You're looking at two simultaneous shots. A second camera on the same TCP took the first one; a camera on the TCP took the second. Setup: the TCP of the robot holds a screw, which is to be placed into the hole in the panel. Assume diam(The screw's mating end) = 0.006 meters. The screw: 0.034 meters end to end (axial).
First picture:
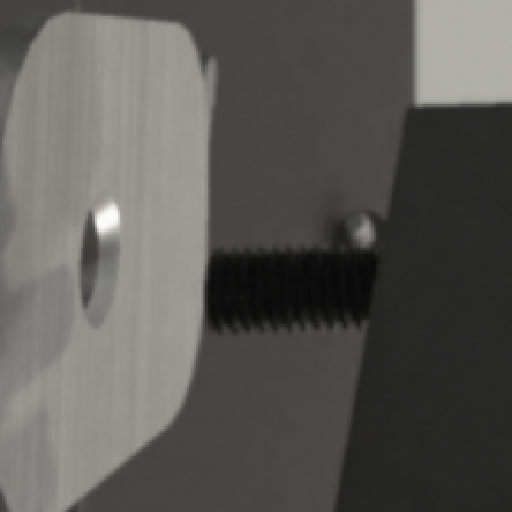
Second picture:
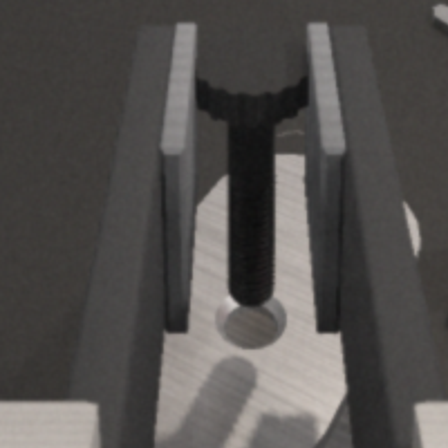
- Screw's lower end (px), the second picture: (251, 289)
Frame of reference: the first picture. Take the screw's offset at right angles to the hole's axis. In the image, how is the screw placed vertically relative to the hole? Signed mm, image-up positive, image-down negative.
-2.4 mm
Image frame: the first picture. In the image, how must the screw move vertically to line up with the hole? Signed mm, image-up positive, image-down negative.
+2.4 mm
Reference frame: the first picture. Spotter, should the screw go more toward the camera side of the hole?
No
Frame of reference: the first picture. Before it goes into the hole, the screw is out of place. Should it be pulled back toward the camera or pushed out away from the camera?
Pushed out
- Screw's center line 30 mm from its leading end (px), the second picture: (251, 83)
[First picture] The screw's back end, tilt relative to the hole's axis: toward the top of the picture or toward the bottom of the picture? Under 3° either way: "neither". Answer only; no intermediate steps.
neither
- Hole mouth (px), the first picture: (100, 258)
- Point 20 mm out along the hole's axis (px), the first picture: (376, 249)
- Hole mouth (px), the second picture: (250, 318)
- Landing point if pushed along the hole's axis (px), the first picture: (84, 294)
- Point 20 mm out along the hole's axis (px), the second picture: (251, 193)
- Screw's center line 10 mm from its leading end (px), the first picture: (354, 286)
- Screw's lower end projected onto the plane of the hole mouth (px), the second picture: (251, 345)
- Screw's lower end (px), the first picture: (211, 290)
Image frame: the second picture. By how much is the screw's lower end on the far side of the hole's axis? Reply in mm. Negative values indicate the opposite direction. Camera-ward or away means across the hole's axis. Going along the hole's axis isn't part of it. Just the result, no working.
-4.1
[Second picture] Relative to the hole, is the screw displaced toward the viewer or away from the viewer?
Toward the viewer
